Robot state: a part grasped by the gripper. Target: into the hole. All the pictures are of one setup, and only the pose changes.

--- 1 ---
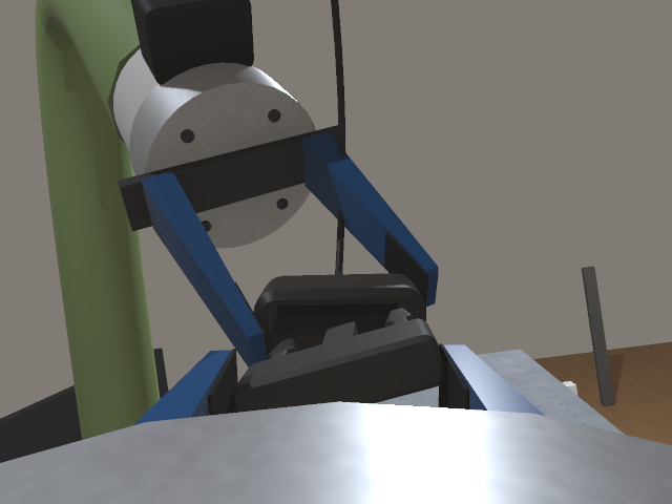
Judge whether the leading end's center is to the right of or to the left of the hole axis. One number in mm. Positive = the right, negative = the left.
1.8

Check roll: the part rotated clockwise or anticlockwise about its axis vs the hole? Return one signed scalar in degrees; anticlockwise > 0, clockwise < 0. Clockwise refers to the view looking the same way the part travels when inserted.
15
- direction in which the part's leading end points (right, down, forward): [0.05, -0.08, 1.00]

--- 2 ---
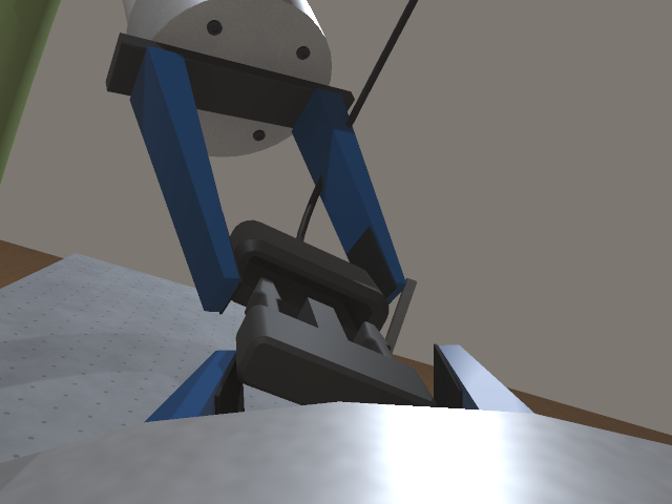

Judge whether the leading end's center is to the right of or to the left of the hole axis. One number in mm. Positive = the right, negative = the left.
-0.4

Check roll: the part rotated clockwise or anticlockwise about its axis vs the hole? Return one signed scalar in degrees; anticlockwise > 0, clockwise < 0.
0
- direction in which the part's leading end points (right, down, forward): [-0.17, -0.27, 0.95]

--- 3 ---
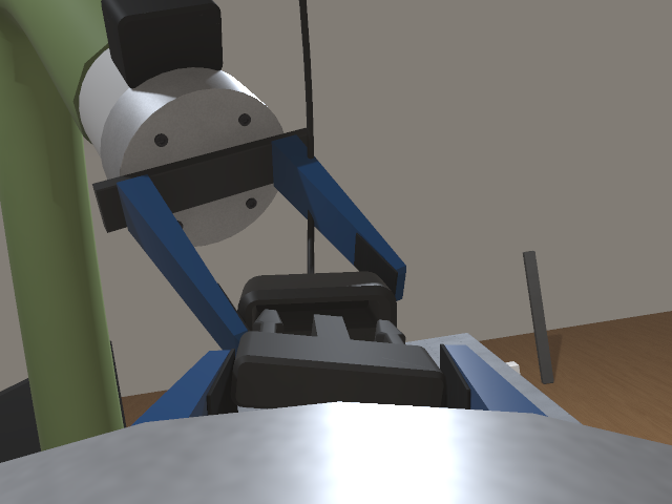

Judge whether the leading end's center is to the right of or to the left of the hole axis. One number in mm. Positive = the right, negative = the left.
1.1

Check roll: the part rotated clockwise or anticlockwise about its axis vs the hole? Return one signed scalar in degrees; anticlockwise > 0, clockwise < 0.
-8
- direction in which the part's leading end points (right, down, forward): [-0.08, -0.15, 0.98]

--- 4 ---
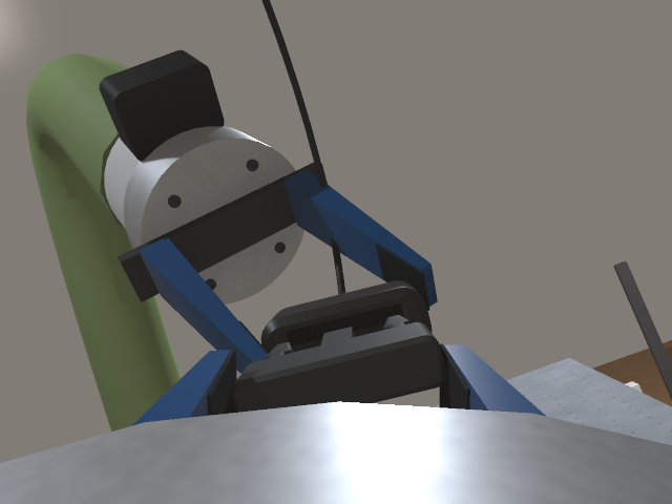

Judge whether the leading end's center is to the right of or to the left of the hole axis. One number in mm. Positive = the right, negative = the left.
-0.2

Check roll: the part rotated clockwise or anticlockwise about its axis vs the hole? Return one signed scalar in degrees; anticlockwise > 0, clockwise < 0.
0
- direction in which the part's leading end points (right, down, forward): [0.02, -0.04, 1.00]
